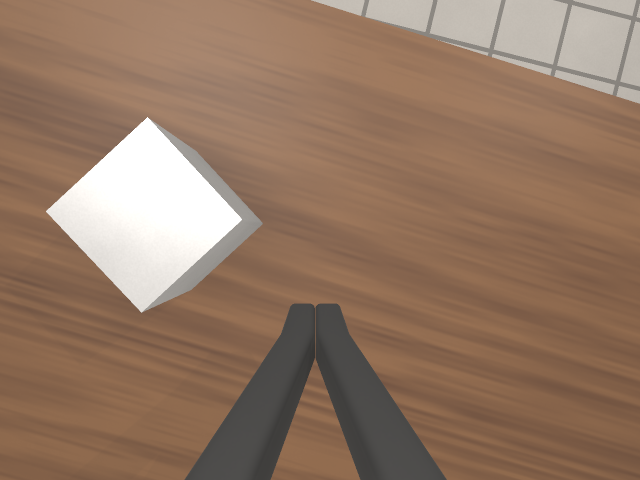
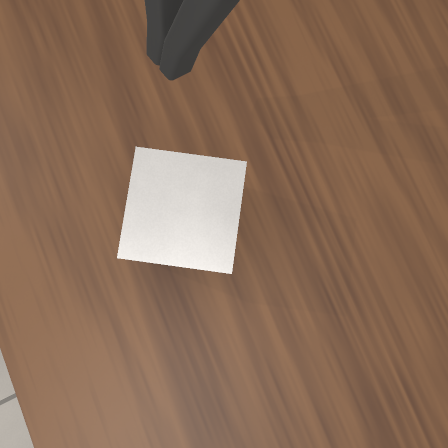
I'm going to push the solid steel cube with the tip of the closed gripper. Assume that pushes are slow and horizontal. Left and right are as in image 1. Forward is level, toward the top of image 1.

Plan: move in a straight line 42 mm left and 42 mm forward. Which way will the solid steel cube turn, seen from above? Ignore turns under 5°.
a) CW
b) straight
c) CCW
c

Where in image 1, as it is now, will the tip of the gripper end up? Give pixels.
(201, 205)
